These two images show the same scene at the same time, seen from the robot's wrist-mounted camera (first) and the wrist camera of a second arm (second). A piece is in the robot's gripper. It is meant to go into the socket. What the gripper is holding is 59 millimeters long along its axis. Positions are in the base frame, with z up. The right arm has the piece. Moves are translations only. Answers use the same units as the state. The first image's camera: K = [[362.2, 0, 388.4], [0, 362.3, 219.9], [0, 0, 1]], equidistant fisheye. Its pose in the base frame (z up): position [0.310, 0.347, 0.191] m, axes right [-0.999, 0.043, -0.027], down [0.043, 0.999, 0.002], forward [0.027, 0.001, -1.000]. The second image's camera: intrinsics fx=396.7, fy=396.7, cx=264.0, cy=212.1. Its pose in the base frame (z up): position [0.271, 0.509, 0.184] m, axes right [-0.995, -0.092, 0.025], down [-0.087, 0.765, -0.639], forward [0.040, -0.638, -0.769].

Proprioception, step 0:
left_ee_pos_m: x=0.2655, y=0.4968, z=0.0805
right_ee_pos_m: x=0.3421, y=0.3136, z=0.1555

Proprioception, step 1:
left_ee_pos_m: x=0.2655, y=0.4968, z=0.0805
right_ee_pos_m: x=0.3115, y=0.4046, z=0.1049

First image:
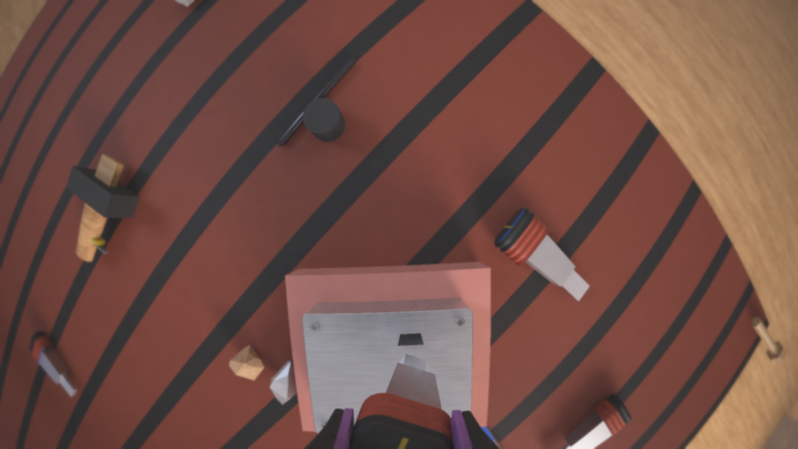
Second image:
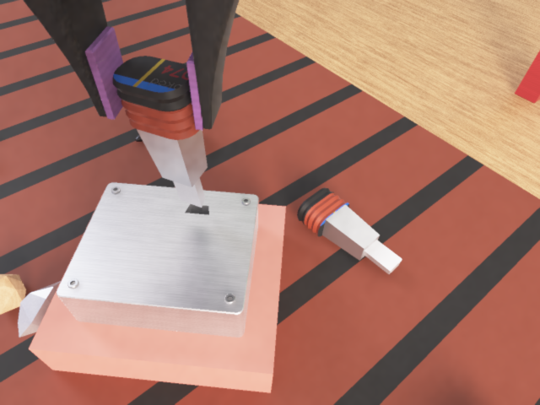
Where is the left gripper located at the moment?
x=0.2655, y=0.4968, z=0.0805

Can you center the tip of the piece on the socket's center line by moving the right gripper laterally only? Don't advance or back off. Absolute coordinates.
x=0.3121, y=0.3995, z=0.1049
